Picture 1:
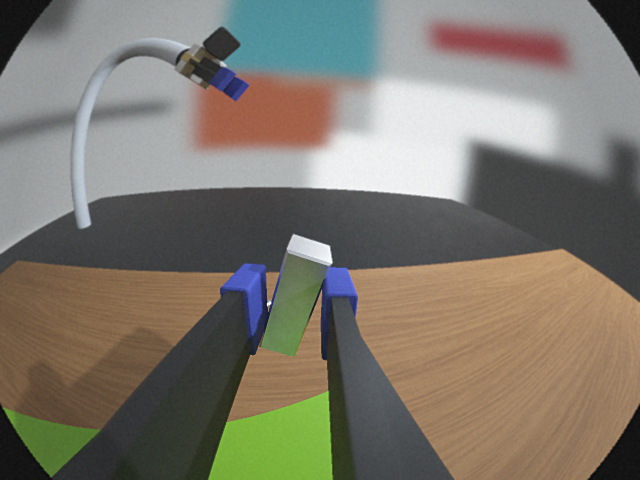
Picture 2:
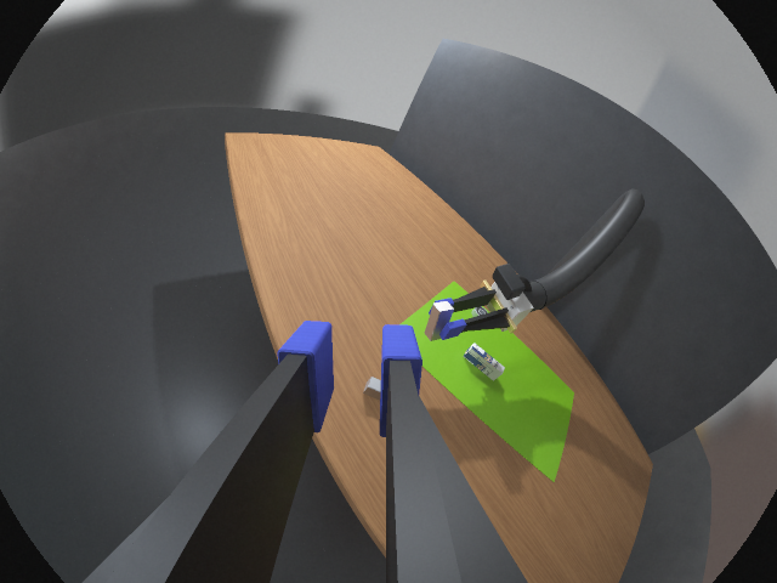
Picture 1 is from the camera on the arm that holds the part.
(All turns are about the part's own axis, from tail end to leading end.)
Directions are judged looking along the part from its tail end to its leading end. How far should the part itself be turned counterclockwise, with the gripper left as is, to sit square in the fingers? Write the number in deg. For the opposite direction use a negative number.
16
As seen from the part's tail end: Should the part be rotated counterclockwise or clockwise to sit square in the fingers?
counterclockwise
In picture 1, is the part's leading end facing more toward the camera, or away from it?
away
